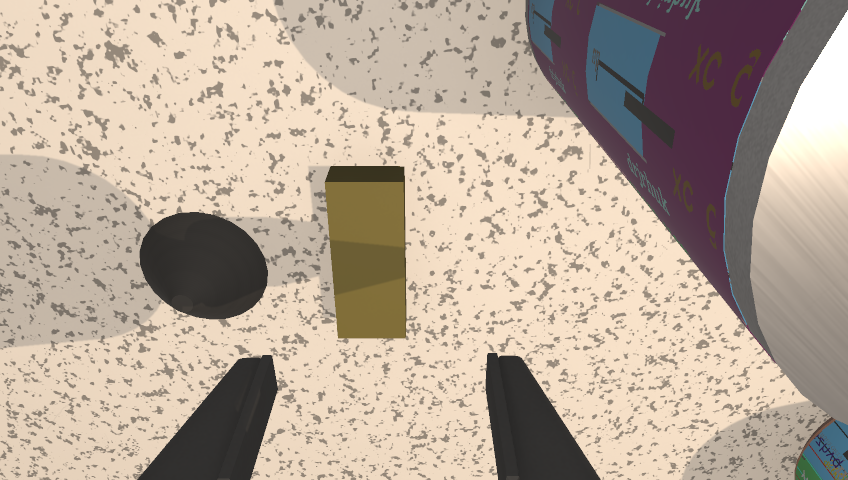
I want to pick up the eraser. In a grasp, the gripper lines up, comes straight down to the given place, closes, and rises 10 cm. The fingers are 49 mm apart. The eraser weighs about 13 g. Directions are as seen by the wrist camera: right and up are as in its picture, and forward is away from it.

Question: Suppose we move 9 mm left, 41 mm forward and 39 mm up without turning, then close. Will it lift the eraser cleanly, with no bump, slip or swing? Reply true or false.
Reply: true

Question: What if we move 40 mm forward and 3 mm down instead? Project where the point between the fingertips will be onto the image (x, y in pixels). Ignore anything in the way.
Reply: (390, 350)

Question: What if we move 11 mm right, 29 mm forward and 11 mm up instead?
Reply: (428, 308)

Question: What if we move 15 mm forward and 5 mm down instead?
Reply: (385, 374)

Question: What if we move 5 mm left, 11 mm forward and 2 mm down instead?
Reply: (363, 370)

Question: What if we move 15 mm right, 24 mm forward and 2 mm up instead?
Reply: (440, 343)
